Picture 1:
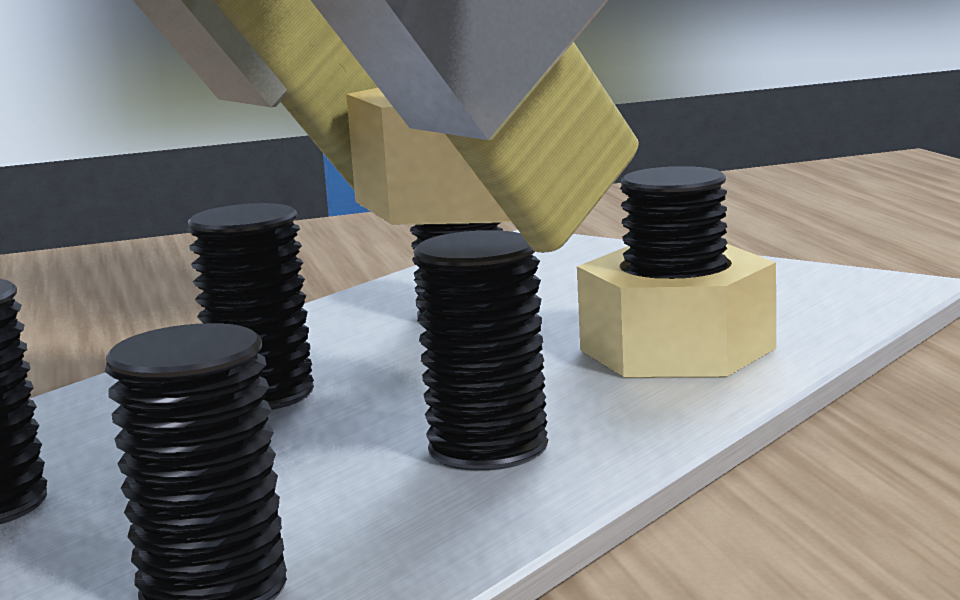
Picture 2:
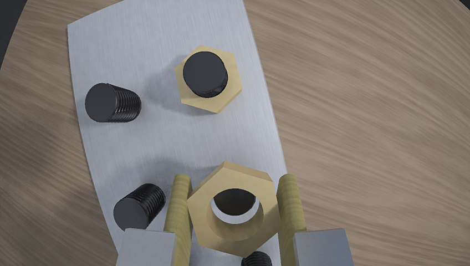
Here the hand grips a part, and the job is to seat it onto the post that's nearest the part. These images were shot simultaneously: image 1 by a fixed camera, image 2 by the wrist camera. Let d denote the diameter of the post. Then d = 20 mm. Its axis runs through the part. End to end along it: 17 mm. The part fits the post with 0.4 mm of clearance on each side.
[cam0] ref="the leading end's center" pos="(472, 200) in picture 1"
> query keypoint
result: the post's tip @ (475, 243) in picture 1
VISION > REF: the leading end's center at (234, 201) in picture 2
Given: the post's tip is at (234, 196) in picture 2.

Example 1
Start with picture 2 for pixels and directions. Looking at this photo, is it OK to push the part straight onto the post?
Yes. It's lined up and straight, so slide it straight on.

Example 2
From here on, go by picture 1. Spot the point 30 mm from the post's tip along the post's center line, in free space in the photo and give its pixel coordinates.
(463, 47)

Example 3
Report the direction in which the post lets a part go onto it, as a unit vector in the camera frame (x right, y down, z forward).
[0.06, 0.96, 0.27]

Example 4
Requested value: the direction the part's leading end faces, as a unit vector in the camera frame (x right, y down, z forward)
[0.06, 0.96, 0.27]

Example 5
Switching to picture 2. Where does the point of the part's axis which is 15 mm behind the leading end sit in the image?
(234, 213)

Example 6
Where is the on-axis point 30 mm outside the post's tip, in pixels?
(234, 221)

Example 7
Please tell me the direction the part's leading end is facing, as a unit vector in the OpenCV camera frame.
[0.00, -0.04, 1.00]

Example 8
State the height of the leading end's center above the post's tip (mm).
7 mm

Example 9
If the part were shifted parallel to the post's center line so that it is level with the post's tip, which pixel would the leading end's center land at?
(234, 197)

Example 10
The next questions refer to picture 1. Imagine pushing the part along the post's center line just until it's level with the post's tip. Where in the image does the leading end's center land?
(475, 244)
